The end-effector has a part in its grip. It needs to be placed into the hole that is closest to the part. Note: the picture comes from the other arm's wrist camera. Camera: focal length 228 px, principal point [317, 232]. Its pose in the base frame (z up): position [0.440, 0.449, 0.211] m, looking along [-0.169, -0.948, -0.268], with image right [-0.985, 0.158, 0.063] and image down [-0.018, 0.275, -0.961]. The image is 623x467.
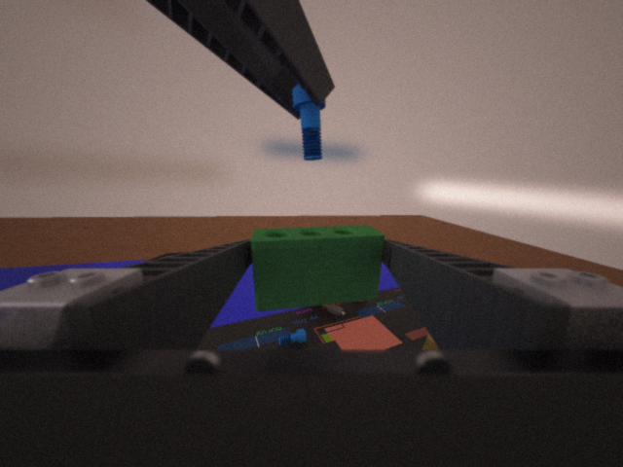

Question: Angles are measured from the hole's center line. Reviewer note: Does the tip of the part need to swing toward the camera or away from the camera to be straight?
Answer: The tip needs to swing 6° away from the camera.
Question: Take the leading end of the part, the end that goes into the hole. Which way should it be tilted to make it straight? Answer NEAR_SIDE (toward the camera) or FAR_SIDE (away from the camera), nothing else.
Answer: FAR_SIDE
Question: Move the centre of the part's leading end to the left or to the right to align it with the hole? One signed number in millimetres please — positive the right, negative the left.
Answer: 0
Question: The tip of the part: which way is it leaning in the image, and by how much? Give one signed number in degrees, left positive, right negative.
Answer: -5°
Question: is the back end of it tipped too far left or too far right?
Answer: left
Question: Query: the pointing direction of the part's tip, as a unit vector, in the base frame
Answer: [-0.11, 0.11, -0.99]
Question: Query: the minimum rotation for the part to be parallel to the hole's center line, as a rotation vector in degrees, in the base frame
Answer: [-7, -4, 0]
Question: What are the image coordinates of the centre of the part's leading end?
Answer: [313, 159]
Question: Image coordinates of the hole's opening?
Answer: [311, 232]
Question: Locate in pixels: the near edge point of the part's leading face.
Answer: [313, 157]
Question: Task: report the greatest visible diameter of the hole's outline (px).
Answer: 20
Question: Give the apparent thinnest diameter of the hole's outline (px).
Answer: 6
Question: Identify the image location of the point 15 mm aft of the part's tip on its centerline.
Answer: [311, 127]
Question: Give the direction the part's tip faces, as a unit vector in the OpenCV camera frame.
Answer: [0.06, 0.98, 0.18]
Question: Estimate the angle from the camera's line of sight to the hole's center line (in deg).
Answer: 74
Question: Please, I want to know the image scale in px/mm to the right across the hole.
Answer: 1.8
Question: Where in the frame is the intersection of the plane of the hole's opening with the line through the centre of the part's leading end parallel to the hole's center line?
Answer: [312, 232]
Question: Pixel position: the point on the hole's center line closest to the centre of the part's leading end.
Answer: [312, 159]
